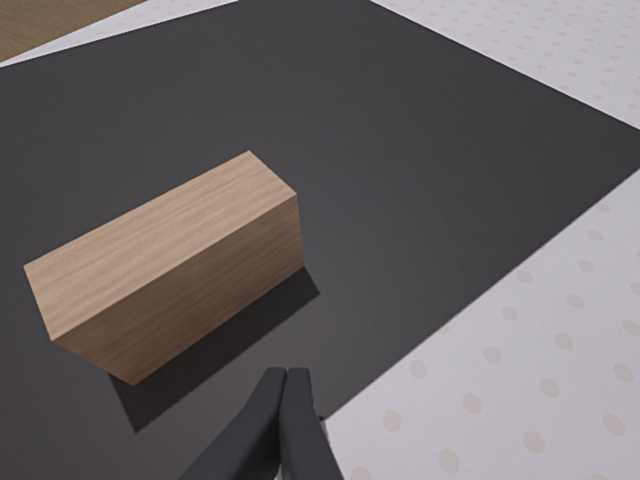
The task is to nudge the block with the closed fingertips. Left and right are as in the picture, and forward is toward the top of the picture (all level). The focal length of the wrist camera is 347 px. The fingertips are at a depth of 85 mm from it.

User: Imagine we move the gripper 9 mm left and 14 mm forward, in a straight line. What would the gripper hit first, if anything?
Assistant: Nothing

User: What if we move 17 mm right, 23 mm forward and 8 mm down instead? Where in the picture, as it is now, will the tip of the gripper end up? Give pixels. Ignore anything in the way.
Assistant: [350, 319]

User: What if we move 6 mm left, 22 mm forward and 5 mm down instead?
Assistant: [273, 321]

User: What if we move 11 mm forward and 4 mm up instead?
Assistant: [288, 346]
